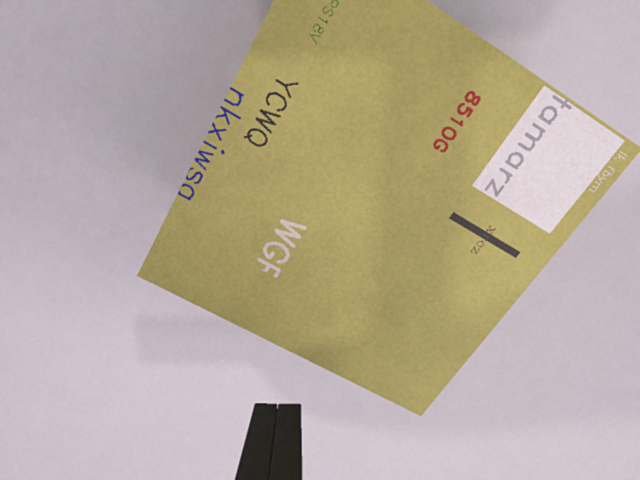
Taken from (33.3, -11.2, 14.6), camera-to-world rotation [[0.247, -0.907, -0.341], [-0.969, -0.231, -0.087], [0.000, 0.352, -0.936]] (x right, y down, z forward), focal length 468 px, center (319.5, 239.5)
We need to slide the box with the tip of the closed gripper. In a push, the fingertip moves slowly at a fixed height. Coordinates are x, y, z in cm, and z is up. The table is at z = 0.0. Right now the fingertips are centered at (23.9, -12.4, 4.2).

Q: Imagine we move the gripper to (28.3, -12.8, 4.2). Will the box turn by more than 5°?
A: No
